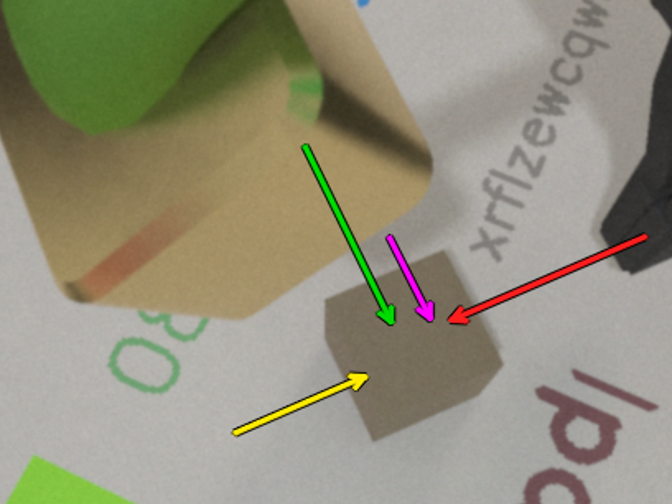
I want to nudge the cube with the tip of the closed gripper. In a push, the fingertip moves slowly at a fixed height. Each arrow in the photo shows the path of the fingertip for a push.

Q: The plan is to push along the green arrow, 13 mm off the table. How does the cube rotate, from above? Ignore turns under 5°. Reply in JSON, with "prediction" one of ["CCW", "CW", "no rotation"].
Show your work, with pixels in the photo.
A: The push goes from (305, 146) to (391, 322).
In the photo, it goes mostly down.
The center of mass is at (406, 350).
The push's line passes through the center of mass.
Pushing down, through the center of mass, slides it with almost no turn.
Answer: {"prediction": "no rotation"}
